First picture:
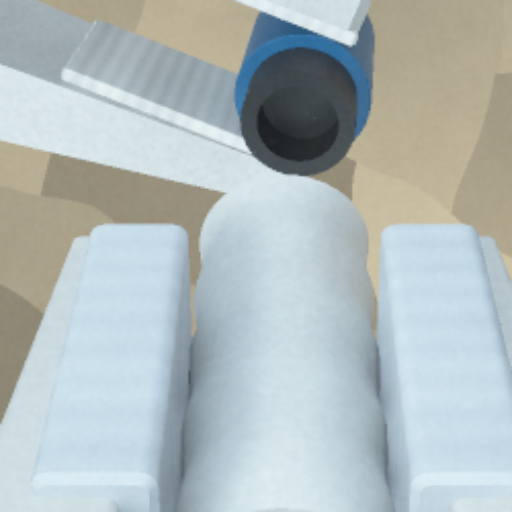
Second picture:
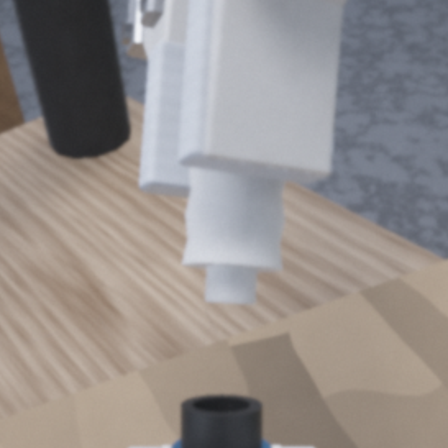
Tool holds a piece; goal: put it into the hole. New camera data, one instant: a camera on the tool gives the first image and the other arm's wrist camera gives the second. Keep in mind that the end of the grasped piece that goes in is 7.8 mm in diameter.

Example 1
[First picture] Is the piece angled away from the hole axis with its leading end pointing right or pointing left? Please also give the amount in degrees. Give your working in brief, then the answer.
Leading end at (284, 209)
30 mm back along its center line: (284, 460)
If it were straight, that would be at (244, 425)
The difference has a component of 45.8 px right
At about 13.93 px/mm, that's 45.8 / 13.93 = 3.3 mm
Its rear end leans asin(3.3 / 30) = 6° that way, so its leading end points left
Final answer: left, 6°
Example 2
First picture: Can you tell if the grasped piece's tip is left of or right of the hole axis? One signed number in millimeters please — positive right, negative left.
0.3
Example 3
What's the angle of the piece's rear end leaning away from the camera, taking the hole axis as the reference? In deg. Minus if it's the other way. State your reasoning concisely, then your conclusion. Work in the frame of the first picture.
Leading end at (284, 209)
30 mm back along its center line: (284, 460)
If it were straight, that would be at (244, 425)
The difference has a component of 29.1 px away from the camera
At about 11.41 px/mm, that's 29.1 / 11.41 = 2.6 mm
Its rear end leans asin(2.6 / 30) = 5° that way, so its leading end points towards the camera
Final answer: 5
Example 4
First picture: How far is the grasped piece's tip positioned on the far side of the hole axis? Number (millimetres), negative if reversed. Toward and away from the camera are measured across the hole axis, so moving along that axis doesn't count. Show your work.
The first picture: leading end at (284, 209), hole at (297, 124)
The second picture: leading end at (230, 303), hole at (221, 404)
Let g be the gap along the axis, d the offset away from the first picture's camera, and s the offset to the right in the first picture
s ≈ 0.3 mm
In the first picture it looks 8.2 mm out along the axis: 0.45 g + 0.89 d = 8.2
In the second picture it looks 15.0 mm out along the axis: 0.97 g + 0.05 d + 0.25 s = 15.0
Solving: g = 15.3 mm, d = 1.5 mm
Final answer: 1.5
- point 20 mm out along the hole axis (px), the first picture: (279, 221)
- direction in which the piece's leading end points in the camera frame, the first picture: [0.00, -0.39, 0.92]
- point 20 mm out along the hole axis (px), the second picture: (221, 273)
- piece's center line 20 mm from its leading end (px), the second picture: (237, 175)
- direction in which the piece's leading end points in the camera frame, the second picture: [-0.06, 0.99, -0.12]
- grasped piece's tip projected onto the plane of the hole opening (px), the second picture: (230, 403)
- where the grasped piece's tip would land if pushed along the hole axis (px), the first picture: (297, 136)
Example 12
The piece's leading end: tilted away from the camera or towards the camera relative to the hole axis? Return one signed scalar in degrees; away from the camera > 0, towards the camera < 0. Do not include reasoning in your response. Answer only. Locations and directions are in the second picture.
-7
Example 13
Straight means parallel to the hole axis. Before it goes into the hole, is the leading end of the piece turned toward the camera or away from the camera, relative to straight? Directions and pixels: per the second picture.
toward
